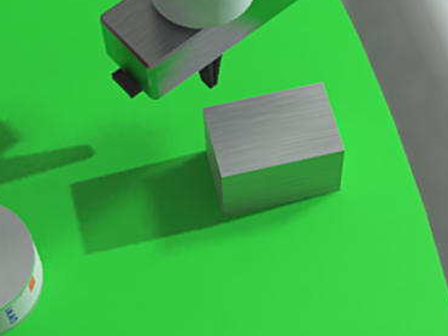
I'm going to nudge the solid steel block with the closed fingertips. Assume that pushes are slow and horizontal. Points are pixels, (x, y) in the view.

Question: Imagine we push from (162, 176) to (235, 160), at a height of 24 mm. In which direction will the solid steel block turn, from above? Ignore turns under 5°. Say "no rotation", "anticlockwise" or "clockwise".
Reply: no rotation
